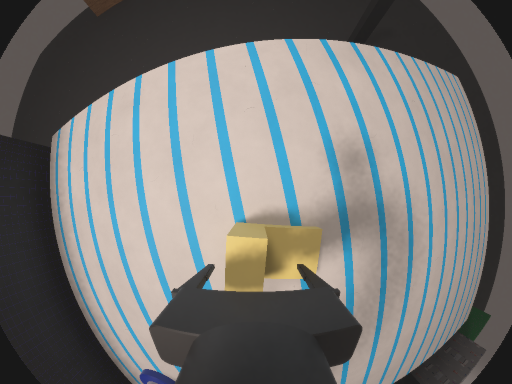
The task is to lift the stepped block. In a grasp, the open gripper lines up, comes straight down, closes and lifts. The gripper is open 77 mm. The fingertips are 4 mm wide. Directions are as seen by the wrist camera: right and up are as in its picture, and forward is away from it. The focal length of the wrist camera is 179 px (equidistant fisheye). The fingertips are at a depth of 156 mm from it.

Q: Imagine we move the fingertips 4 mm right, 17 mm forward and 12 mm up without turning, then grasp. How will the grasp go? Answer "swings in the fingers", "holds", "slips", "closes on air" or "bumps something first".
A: holds

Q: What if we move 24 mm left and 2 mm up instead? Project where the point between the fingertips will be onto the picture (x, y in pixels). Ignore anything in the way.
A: (229, 264)
